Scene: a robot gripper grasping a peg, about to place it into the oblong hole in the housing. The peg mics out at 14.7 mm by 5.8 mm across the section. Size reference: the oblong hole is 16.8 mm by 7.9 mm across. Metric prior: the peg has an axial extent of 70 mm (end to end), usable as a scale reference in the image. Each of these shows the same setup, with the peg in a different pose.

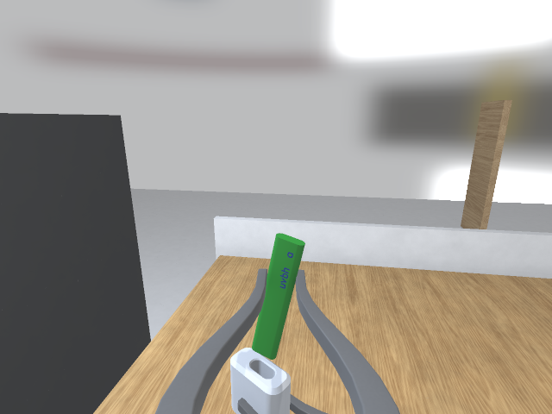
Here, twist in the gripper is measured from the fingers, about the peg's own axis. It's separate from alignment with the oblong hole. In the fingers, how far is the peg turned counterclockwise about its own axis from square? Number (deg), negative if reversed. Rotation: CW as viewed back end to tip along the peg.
-23

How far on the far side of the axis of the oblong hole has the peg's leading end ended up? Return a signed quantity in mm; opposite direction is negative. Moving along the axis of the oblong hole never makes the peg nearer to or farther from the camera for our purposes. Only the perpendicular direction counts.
-3.6

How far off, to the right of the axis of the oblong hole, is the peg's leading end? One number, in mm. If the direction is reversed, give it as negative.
+0.8

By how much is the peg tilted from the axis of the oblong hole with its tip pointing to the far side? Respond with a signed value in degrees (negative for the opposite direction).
+4
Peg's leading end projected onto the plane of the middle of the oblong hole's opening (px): (263, 373)

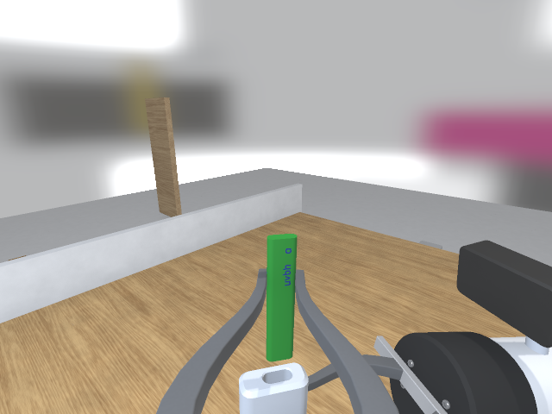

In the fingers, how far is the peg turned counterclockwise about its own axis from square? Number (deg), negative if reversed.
+15

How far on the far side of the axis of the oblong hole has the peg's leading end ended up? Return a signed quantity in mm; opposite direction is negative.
-3.1

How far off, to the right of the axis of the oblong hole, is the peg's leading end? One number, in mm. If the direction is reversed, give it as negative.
+0.8

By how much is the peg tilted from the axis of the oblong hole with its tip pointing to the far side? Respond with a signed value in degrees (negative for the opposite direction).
0
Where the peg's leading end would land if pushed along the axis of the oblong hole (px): (279, 379)

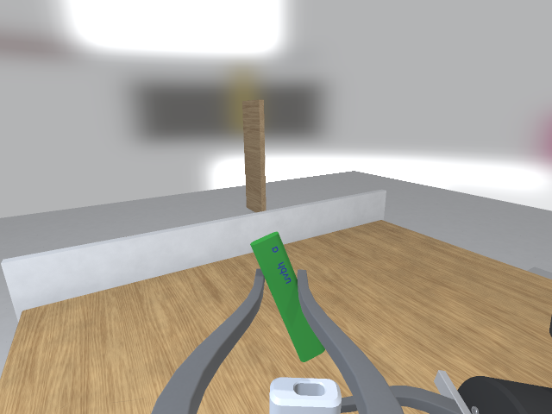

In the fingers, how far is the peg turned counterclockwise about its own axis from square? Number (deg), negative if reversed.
+16

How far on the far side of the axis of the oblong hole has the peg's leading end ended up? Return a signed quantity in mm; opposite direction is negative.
+1.7

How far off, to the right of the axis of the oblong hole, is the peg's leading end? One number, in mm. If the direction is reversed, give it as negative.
+0.4
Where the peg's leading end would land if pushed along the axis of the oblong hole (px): (310, 385)

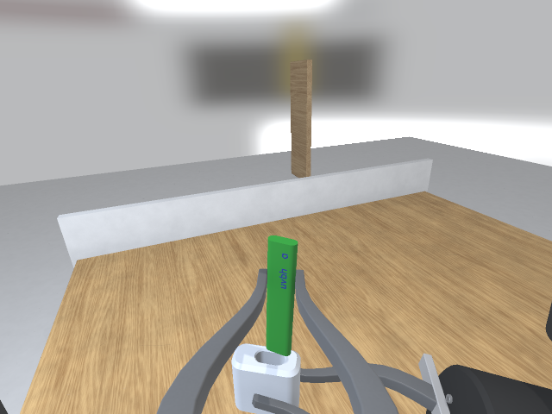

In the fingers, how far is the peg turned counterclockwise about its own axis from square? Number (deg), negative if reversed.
-21

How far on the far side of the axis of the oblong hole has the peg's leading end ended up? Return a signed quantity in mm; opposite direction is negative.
-0.1

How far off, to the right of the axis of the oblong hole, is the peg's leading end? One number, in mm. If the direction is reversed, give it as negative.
+4.7

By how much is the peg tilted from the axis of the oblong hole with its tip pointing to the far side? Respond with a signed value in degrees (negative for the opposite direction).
0
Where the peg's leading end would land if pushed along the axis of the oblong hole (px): (278, 357)

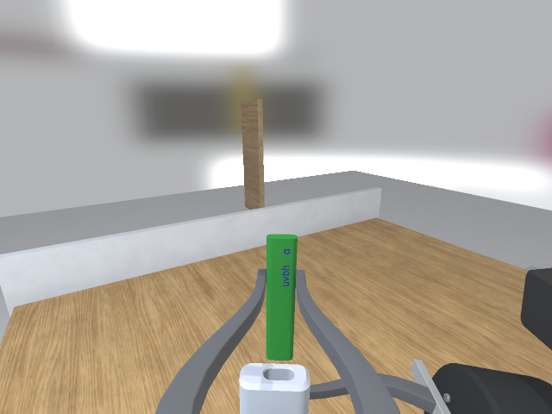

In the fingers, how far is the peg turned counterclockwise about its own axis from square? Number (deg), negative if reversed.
0

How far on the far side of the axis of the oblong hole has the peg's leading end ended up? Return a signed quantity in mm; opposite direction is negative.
0.0

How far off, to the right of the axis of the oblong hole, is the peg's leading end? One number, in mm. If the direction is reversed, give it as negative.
0.0

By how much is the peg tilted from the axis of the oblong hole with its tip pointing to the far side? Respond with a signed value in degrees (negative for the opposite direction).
0
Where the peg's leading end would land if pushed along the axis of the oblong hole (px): (279, 373)

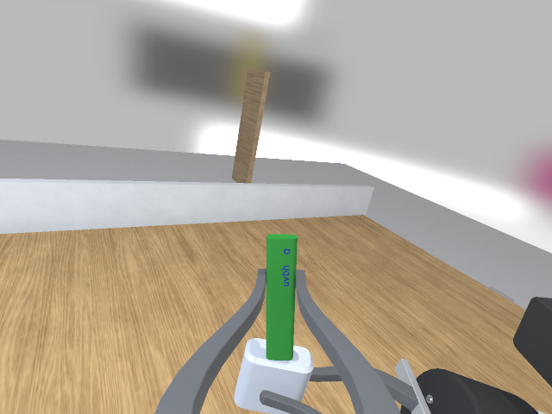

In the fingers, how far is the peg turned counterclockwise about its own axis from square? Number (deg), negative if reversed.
0

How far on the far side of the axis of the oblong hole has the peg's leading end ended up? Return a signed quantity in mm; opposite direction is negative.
-5.5

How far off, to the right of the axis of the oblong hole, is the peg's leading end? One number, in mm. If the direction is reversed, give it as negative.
-2.0

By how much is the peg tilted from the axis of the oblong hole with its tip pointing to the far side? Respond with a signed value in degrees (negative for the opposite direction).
-1
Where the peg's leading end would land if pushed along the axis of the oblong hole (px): (278, 358)

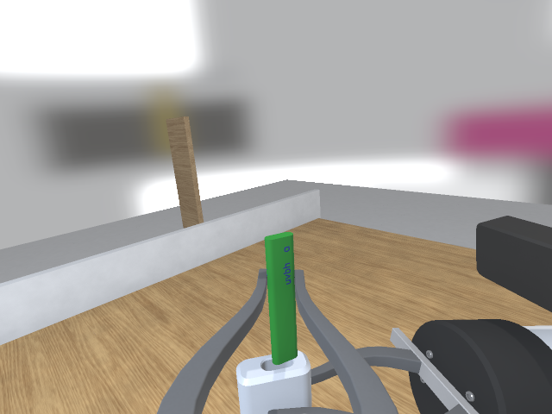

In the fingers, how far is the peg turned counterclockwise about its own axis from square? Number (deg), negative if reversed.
+28

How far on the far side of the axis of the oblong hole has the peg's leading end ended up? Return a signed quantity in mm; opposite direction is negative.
+2.9

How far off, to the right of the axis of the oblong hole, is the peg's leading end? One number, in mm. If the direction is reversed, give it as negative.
+4.2

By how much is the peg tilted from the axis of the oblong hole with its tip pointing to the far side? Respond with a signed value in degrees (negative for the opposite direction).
+1
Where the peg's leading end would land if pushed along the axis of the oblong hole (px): (284, 358)

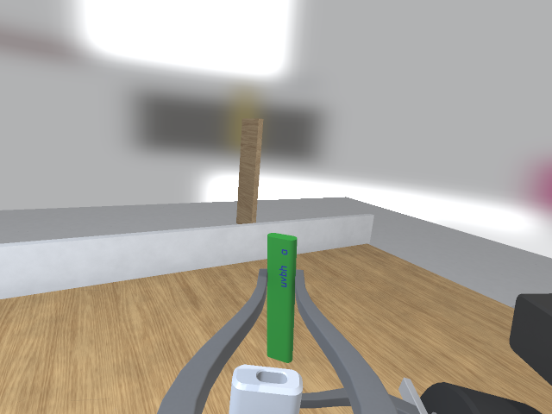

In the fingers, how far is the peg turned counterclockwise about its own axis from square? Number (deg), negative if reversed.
-21

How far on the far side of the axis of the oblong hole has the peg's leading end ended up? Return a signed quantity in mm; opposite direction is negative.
-0.1

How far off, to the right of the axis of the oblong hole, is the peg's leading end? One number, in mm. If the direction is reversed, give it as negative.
+2.5

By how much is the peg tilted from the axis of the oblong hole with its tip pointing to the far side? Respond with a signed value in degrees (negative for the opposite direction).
+4
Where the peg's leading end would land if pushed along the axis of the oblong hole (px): (276, 377)
